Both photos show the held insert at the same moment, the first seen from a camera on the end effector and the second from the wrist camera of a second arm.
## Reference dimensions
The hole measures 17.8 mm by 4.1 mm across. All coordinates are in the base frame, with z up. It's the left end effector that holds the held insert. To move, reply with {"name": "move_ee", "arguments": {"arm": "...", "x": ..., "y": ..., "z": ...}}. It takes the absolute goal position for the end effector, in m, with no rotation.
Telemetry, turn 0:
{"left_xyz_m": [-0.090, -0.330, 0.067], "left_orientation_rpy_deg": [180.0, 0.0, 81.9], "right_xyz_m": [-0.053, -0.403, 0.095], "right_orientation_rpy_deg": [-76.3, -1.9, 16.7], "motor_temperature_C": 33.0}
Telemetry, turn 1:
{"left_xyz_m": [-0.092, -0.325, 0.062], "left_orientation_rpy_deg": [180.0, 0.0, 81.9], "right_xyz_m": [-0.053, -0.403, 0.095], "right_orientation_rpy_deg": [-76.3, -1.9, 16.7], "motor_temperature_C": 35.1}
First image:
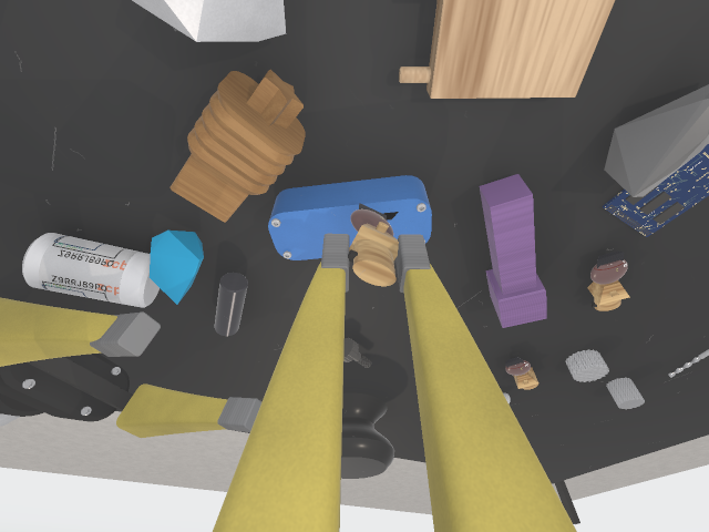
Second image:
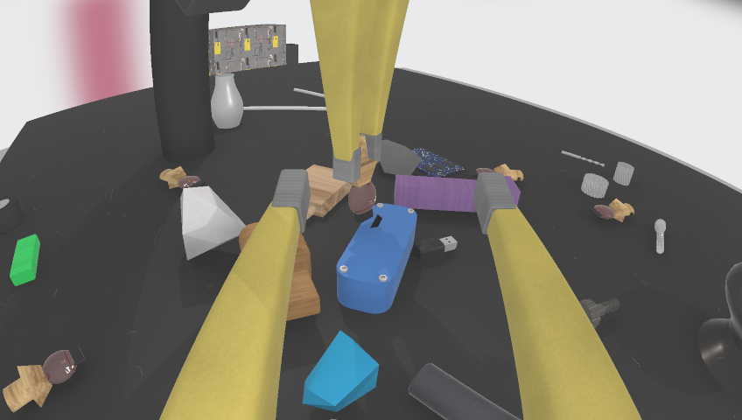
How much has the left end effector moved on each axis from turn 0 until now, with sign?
[-0.002, 0.005, -0.005]
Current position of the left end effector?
[-0.092, -0.325, 0.062]
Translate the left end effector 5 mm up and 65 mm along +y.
{"name": "move_ee", "arguments": {"arm": "left", "x": -0.092, "y": -0.260, "z": 0.067}}
